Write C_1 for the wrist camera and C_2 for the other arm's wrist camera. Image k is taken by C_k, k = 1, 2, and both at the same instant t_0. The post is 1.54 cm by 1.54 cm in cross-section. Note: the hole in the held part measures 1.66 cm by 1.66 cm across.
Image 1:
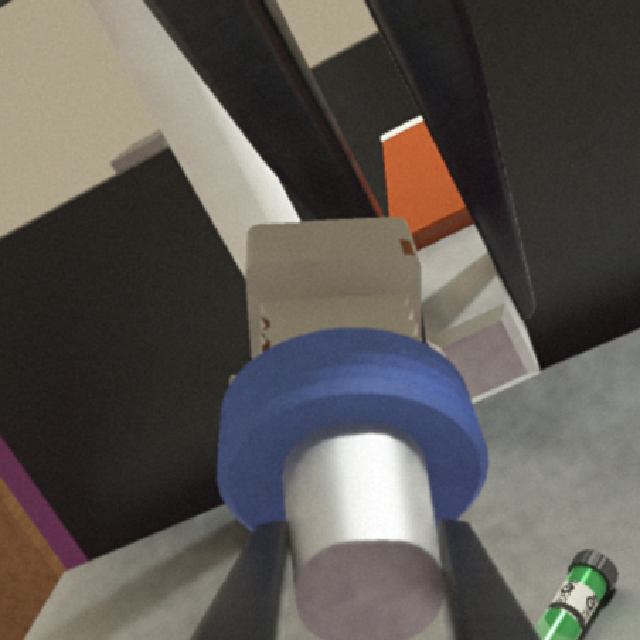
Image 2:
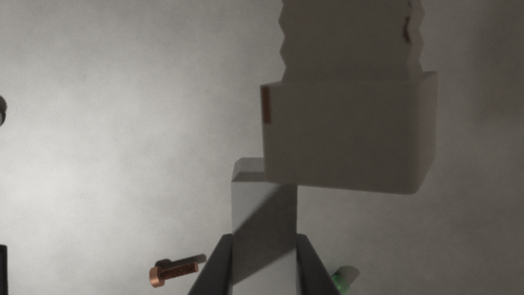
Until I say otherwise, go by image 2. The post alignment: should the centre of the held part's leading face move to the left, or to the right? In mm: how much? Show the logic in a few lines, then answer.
Leading end at (354, 168), post at (264, 164)
Gap along the axis ≈ 7.4 mm
Pushed straight on, it lands at (352, 205)
Its miss has a component of 87.7 px to the right
Scale that way ≈ 4.59 px/mm
Offset = 87.7 / 4.59 = 19.1 mm
Final answer: Left, 19.1 mm

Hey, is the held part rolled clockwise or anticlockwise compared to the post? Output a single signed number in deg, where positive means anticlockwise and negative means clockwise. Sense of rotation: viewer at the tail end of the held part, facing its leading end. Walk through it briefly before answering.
Across its leading end, its midline runs from (290, 164) to (427, 173)
Matched to the post, that would run from (284, 172) to (424, 165)
So it's rolled about 26° clockwise
Final answer: -26

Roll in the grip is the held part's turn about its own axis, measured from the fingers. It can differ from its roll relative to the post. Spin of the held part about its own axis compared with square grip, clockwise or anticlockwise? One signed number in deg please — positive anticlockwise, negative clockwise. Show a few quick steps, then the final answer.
Across its leading end, its midline runs from (290, 164) to (427, 173)
Square in the fingers, that would run from (290, 164) to (427, 174)
So it's rolled about 1° anticlockwise
Final answer: +1

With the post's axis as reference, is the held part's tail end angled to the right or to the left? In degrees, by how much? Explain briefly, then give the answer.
Leading end at (354, 168)
20 mm back along its center line: (353, 60)
If it were straight, that would be at (360, 60)
The difference has a component of 6.4 px to the left
At about 5.73 px/mm, that's 6.4 / 5.73 = 1.1 mm
Its tail end leans asin(1.1 / 20) = 3° that way, so its leading end points to the right
Final answer: Left, 3°

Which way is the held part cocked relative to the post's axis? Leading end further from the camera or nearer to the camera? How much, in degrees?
Nearer, 3°

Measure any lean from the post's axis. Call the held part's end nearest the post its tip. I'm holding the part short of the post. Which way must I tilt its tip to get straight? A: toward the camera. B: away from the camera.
B

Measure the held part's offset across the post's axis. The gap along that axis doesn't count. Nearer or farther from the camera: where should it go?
farther
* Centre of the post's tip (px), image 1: (484, 360)
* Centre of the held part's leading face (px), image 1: (330, 294)
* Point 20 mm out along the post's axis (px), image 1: (497, 413)
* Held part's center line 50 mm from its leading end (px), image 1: (351, 451)
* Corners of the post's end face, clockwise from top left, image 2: (241, 157), (286, 157), (289, 171), (239, 171)
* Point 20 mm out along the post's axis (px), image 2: (264, 82)
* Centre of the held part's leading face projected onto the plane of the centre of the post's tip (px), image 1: (330, 278)

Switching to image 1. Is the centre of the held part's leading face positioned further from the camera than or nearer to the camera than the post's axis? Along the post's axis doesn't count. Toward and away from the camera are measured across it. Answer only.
Nearer

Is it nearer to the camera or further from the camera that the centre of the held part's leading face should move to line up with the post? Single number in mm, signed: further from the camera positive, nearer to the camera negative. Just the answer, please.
+18.9
